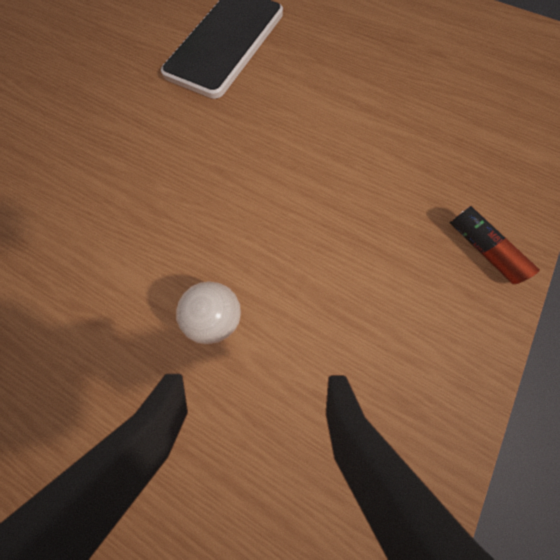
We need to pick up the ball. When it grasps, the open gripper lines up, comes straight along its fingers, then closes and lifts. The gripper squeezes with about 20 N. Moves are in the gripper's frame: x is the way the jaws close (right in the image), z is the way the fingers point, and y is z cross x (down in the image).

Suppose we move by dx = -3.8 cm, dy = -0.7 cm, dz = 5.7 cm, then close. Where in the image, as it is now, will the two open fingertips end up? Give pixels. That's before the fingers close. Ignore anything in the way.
(158, 320) and (255, 321)

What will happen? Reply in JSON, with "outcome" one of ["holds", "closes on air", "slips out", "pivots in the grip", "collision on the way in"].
{"outcome": "holds"}

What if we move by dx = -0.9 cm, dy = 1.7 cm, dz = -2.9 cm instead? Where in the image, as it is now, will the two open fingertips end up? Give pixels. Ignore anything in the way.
(138, 491) and (311, 494)

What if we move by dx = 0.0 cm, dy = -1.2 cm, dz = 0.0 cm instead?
(181, 373) and (327, 374)
